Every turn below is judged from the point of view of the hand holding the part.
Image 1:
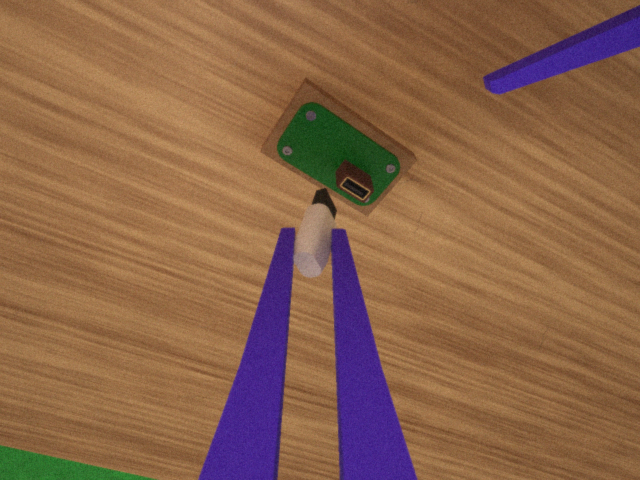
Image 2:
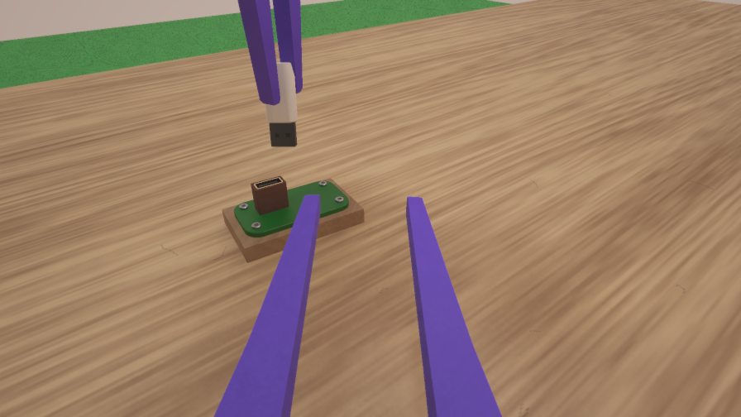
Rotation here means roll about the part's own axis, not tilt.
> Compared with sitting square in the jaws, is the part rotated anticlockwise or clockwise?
anticlockwise
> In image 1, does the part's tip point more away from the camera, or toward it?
away
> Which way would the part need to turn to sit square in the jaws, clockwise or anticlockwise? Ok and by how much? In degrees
clockwise, 26°
